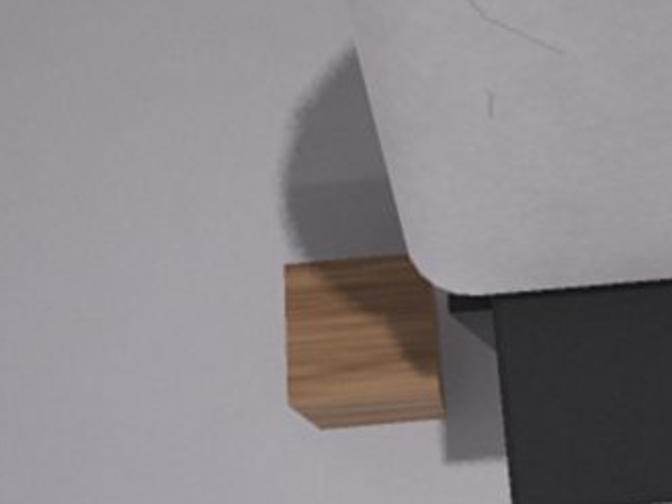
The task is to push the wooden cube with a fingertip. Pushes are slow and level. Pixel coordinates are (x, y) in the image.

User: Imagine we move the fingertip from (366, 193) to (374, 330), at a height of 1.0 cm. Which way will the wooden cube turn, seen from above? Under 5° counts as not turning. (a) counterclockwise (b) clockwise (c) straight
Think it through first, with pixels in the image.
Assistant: In the image, it goes mostly down.
The center of mass is at (370, 346). Projected to the push's height, it's at (374, 353).
The push's line passes through the center of mass.
Pushing down, through the center of mass, slides it with almost no turn.
Answer: c
